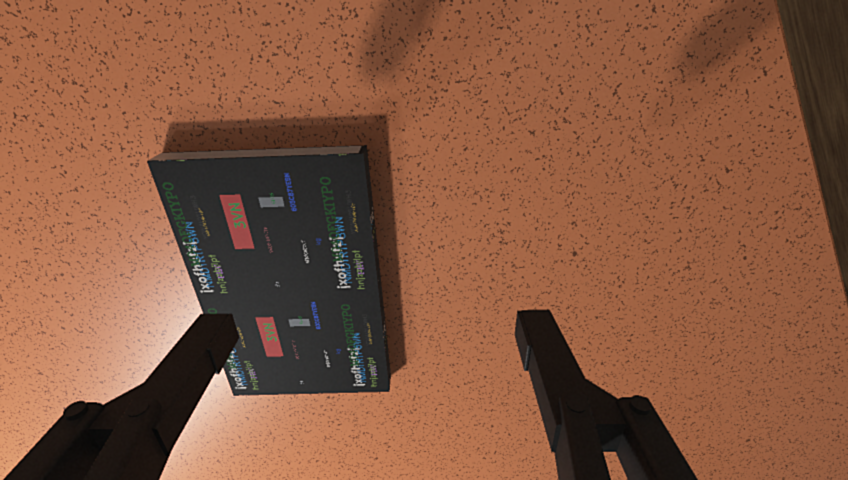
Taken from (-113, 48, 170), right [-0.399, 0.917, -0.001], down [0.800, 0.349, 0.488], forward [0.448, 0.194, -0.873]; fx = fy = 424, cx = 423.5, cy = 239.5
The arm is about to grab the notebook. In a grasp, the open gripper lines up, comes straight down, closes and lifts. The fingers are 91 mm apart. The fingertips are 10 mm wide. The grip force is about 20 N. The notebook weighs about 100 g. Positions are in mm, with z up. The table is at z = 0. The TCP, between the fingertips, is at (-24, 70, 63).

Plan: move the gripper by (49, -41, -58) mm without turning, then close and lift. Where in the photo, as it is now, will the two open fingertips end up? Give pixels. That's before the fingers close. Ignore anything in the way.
(177, 291) and (367, 288)

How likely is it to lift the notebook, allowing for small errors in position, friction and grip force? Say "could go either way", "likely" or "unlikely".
unlikely

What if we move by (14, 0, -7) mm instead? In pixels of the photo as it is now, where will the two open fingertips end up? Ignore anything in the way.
(236, 340) and (492, 337)

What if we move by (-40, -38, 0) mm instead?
(122, 175) and (463, 170)
